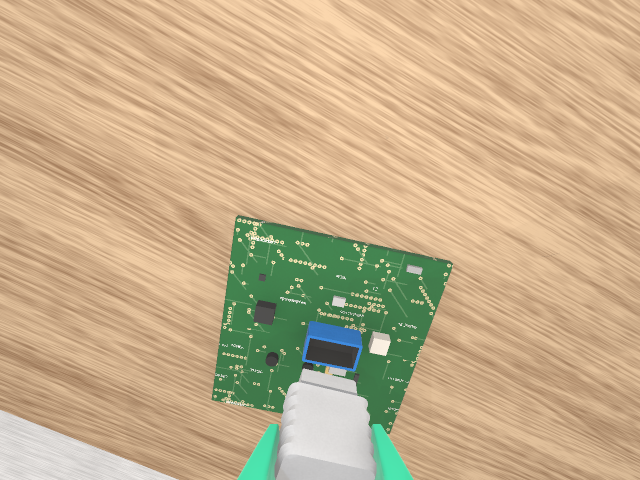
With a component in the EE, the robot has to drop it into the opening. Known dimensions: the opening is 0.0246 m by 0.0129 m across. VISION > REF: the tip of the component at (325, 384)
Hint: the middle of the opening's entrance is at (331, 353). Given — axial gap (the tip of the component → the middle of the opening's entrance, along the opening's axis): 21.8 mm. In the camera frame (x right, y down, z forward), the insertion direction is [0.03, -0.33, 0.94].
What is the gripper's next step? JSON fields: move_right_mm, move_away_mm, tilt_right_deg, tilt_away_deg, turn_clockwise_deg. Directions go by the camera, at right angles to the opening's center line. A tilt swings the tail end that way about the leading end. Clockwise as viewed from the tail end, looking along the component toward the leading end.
{"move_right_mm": 2.6, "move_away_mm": 0.5, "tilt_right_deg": -2, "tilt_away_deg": 1, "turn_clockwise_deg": -4}

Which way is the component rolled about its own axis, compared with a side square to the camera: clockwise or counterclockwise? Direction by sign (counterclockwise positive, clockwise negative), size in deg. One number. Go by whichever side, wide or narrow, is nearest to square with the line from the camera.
-16

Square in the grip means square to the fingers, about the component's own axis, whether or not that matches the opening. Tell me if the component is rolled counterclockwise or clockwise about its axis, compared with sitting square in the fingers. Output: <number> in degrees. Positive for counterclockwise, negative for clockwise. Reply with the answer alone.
-16

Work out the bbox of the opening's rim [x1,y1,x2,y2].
[305, 337, 359, 368]

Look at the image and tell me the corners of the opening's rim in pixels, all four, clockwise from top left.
(310, 337), (359, 347), (353, 368), (305, 359)

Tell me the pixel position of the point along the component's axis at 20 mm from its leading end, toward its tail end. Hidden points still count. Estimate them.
(325, 422)

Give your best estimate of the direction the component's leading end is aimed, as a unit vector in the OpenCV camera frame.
[0.00, -0.32, 0.95]

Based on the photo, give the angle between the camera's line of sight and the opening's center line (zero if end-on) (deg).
38

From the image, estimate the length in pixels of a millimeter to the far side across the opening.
1.7

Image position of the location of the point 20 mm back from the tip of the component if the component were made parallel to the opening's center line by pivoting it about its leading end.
(323, 423)

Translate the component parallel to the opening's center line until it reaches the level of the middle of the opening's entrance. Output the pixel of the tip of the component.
(326, 352)
